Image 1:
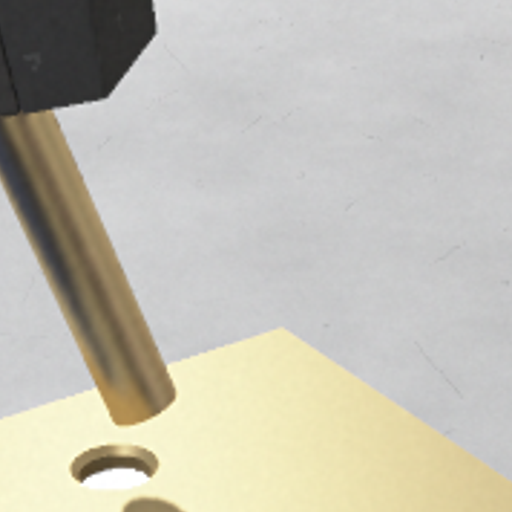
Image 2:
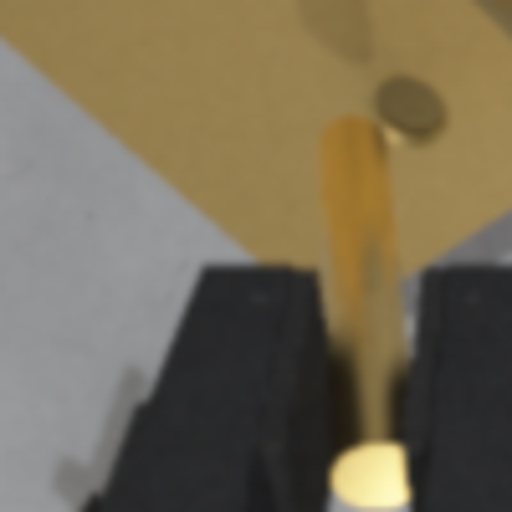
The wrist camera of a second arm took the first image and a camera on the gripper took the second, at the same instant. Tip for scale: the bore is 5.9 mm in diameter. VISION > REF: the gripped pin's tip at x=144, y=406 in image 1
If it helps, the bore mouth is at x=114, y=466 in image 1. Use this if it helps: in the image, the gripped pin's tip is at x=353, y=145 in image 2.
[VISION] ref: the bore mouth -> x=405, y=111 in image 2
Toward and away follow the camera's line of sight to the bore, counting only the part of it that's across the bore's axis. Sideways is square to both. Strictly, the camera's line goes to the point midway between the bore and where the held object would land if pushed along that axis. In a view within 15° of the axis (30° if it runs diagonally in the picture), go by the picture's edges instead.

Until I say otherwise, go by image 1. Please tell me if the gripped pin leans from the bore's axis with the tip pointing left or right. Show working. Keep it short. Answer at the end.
Tip at x=144, y=406
20 mm back along its center line: x=31, y=157
If it were straight, that would be at x=126, y=139
The difference has a component of 96.9 px left
At about 14.2 px/mm, that's 96.9 / 14.2 = 6.8 mm
Its rear end leans asin(6.8 / 20) = 20° that way, so its tip points right
So: Right
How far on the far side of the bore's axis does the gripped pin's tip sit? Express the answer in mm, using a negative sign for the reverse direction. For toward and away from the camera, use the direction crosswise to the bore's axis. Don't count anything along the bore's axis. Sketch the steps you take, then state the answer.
Image 1: tip at x=144, y=406, bore at x=114, y=466
Image 2: tip at x=353, y=145, bore at x=405, y=111
Let g be the gap along the axis, d the offset away from image 1's camera, and s the offset to the right in image 1
s ≈ 2.7 mm
In image 1 it looks 4.2 mm out along the axis: 0.87 g + 0.48 d - 0.01 s = 4.2
In image 2 it looks -2.5 mm across the axis (right is positive): 0.67 d - 0.74 s = -2.5
Solving: g = 5.3 mm, d = -0.7 mm
So: -0.7
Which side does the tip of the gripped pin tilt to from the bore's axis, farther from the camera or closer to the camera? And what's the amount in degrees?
Closer, 4 deg
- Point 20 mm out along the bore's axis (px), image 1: x=93, y=213
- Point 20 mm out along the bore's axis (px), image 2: x=327, y=264
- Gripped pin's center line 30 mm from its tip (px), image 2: x=372, y=401
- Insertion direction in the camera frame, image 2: [0.20, -0.64, 0.74]
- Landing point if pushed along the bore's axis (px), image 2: x=373, y=109
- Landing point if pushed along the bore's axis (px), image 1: x=149, y=467
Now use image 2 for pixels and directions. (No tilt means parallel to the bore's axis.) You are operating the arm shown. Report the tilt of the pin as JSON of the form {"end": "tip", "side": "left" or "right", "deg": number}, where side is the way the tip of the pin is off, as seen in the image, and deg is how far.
{"end": "tip", "side": "left", "deg": 17}
